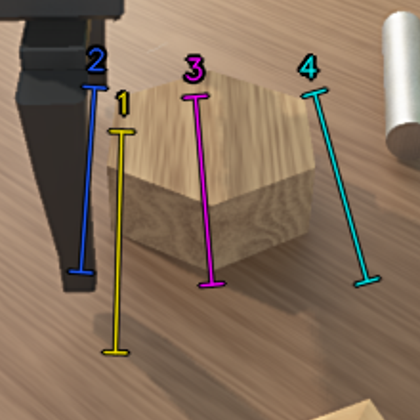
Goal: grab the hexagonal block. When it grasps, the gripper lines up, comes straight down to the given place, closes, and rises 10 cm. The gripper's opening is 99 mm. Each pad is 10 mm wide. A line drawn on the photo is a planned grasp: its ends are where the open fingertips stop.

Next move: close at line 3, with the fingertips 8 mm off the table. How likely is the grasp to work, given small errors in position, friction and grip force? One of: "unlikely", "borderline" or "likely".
likely
